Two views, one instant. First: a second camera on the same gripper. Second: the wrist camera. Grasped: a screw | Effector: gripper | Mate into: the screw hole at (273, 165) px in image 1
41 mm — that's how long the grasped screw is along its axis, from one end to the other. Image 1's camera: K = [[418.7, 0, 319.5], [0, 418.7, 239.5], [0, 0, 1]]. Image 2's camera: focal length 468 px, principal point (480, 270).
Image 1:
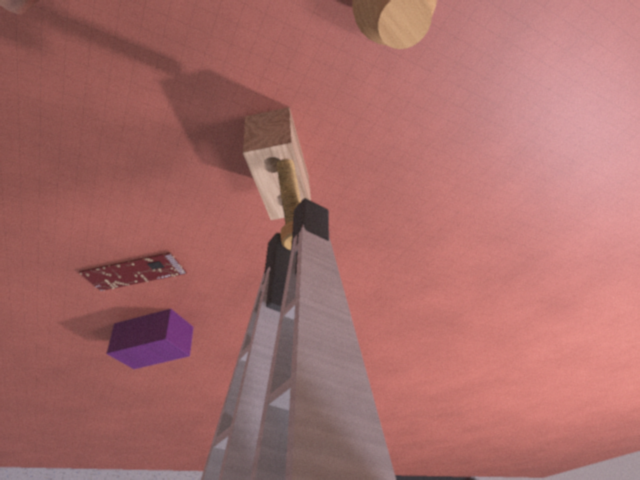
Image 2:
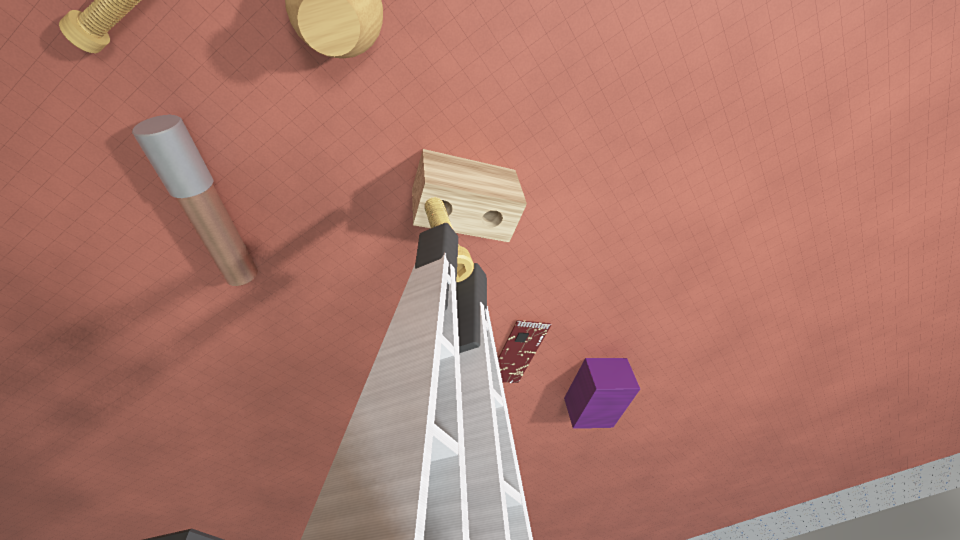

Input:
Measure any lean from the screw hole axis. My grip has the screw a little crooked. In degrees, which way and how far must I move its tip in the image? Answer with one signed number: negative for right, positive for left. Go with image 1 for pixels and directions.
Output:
-5°

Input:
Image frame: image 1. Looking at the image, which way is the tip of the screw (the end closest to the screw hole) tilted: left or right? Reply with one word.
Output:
left

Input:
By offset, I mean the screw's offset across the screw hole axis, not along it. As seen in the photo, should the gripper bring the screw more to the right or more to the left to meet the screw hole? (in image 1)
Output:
It should bring it more to the left.

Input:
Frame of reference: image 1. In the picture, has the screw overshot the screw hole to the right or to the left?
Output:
It has overshot to the right.

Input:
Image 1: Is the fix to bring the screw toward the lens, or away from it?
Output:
Away from the lens, 7.2 mm.

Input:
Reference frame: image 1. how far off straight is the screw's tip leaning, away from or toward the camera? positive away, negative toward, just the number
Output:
-6°

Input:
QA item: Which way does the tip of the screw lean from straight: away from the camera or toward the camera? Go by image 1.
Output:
The tip leans 6° toward the camera.

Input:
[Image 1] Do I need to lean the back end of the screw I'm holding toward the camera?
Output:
Yes.
